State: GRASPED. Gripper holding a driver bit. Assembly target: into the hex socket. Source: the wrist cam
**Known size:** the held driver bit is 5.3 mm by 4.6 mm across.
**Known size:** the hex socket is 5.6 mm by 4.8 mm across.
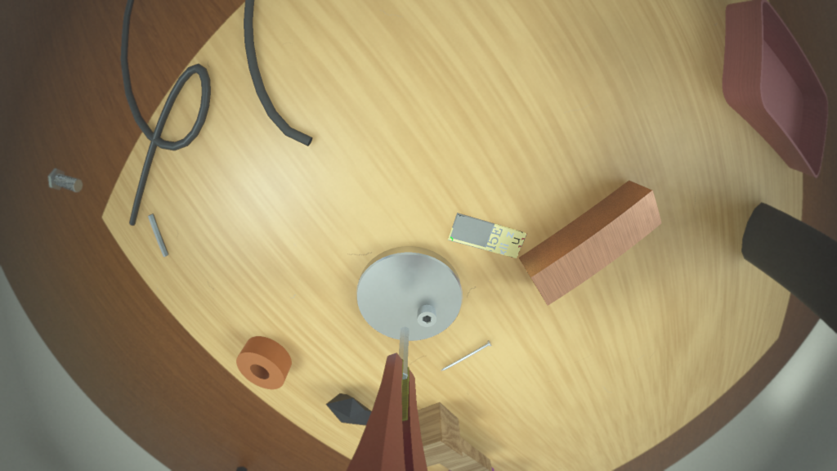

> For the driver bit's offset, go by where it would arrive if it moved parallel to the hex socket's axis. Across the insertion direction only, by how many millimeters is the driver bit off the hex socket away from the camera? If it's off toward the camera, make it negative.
-5.4 mm
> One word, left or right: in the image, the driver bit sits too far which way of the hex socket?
left
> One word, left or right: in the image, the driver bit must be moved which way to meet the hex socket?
right
